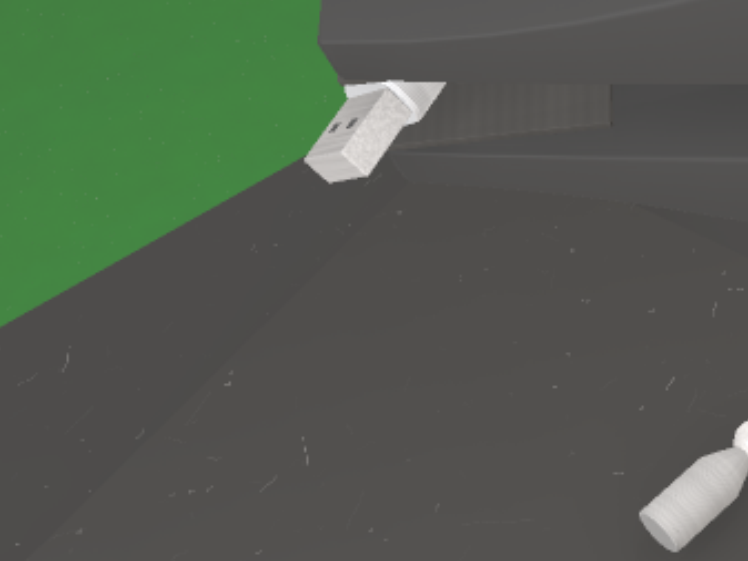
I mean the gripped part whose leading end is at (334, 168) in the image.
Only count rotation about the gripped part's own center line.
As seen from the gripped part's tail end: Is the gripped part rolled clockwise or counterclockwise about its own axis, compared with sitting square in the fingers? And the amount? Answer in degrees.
clockwise, 30.9 degrees
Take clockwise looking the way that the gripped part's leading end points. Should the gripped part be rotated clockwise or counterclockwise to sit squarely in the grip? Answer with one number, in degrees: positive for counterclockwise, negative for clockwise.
+30.9
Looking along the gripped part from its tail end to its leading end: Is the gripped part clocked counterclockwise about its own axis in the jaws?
no
